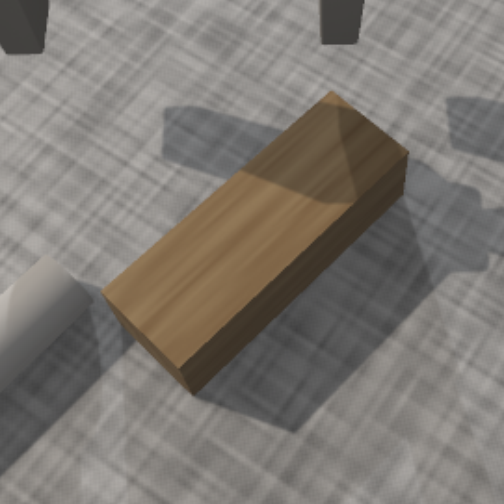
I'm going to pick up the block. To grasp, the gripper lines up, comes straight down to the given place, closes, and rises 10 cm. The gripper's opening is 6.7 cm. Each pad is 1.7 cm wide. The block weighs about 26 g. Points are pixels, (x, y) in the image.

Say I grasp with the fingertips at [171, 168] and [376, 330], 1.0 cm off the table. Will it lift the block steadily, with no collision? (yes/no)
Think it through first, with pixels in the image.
Way in: clear.
The fingers overlap it by 1.2 cm from their tips.
Width at the pads: 2.5 cm
Once gripped, the pads press on it head-on.
Weight: about 26 g
Center of mass: [264, 239], 0.1 cm horizontally from the middle of where it's gripped
The pads can hold that.
Answer: yes
